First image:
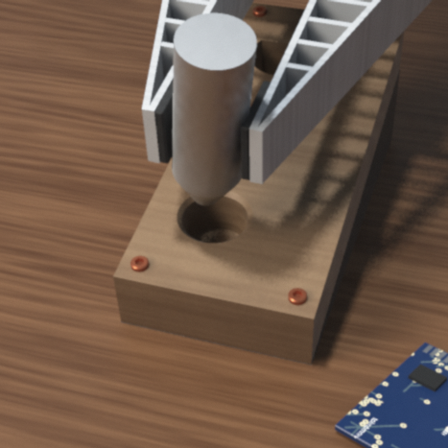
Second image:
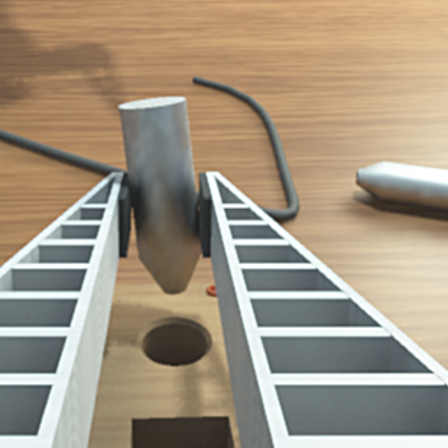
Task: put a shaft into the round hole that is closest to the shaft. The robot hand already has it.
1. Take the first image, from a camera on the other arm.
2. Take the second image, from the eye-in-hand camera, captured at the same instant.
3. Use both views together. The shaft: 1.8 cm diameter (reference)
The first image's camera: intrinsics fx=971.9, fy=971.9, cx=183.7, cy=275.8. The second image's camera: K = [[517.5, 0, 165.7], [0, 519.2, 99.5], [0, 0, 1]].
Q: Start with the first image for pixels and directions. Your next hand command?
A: Tilt the shaft's rear end 4.5° to the left and 6.9° away from the viewer, pivoting on its tip. Move the shaft 2.0 mm to the right and 4.7 mm away from the viewer. Then push it straight in.
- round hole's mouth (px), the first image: (214, 215)
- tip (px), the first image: (206, 195)
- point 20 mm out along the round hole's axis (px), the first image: (211, 161)
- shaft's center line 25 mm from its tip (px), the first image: (210, 129)
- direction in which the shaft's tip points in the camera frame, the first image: [-0.02, 0.57, 0.82]
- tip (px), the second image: (174, 288)
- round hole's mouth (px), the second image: (174, 340)
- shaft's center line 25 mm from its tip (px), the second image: (164, 202)
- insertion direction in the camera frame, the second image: [0.00, 0.98, 0.20]
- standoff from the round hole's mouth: 12.4 mm
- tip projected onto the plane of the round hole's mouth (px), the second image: (174, 328)
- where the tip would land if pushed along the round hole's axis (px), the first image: (208, 228)
